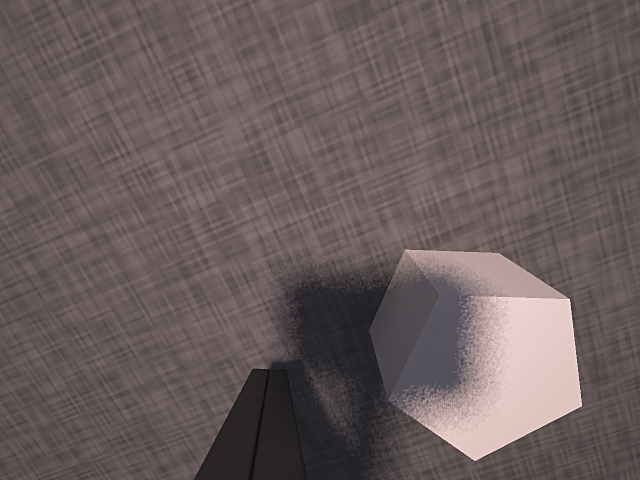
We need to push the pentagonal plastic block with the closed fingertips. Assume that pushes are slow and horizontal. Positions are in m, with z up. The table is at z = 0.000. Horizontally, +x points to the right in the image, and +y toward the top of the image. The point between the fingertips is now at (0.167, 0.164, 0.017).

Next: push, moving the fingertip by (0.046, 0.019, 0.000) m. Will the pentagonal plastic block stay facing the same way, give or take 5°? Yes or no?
No
